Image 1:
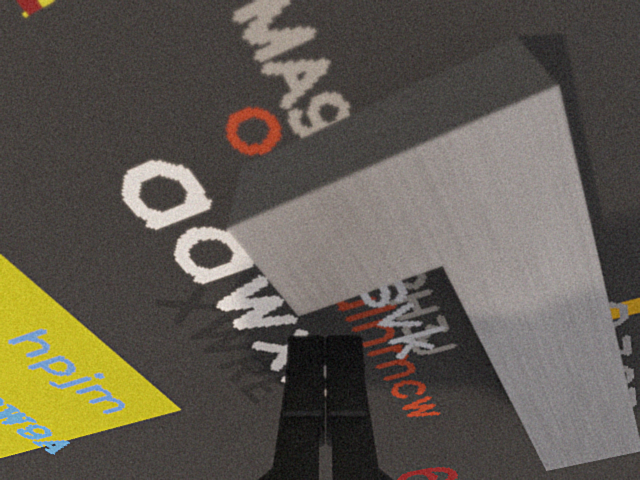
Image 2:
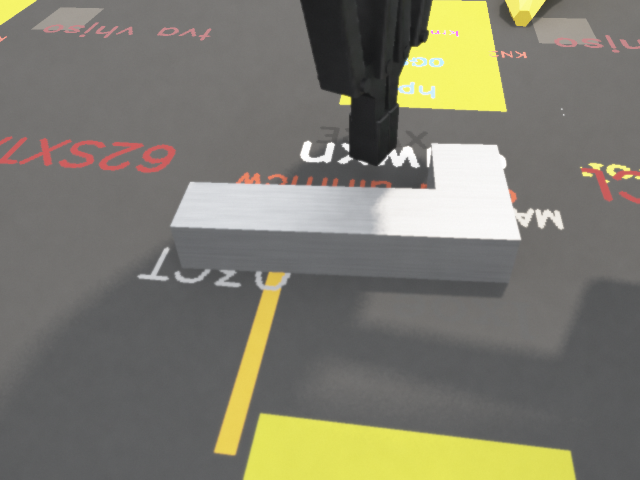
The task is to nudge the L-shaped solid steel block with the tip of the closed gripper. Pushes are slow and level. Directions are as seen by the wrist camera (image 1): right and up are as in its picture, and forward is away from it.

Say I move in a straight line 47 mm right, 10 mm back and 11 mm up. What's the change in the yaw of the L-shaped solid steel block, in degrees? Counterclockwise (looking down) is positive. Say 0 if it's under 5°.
15

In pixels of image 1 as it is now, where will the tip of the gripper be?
(556, 308)

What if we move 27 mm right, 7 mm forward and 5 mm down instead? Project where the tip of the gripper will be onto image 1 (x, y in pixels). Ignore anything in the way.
(438, 368)

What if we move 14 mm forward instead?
(324, 340)

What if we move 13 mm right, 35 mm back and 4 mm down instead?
(414, 430)
